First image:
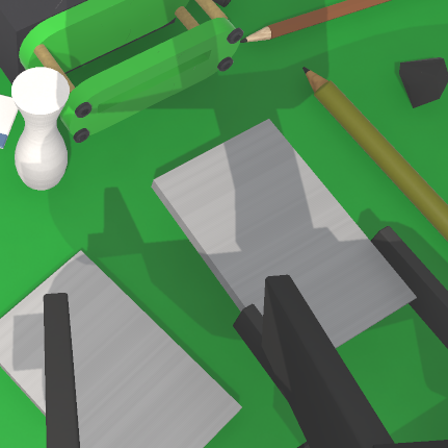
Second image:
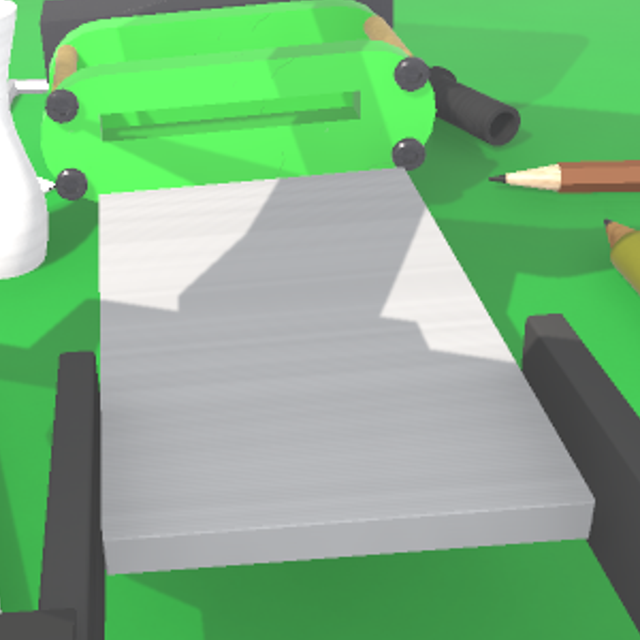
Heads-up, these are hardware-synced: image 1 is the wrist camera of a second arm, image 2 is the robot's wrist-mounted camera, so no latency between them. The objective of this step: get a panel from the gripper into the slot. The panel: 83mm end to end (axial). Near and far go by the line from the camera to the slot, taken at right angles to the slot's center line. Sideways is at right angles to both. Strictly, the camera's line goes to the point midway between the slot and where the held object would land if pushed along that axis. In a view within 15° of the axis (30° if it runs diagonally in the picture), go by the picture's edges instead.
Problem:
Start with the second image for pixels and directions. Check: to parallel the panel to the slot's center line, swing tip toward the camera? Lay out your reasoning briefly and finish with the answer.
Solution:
Tip at (250, 194)
50 mm back along its center line: (296, 360)
If it were straight, that would be at (294, 350)
The difference has a component of 11.0 px away from the camera
At about 6.08 px/mm, that's 11.0 / 6.08 = 1.8 mm
Its rear end leans asin(1.8 / 50) = 2° that way, so its tip points toward the camera
Final answer: No
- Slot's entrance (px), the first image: (154, 81)
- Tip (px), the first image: (210, 152)
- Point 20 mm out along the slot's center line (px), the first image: (183, 117)
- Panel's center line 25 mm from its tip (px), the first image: (250, 203)
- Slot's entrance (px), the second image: (229, 116)
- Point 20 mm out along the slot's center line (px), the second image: (240, 154)
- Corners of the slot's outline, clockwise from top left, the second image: (99, 114), (360, 90), (360, 118), (101, 142)
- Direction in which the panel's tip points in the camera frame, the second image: [-0.01, -0.50, 0.86]
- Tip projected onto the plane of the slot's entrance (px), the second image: (228, 116)
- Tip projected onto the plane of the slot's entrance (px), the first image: (154, 81)
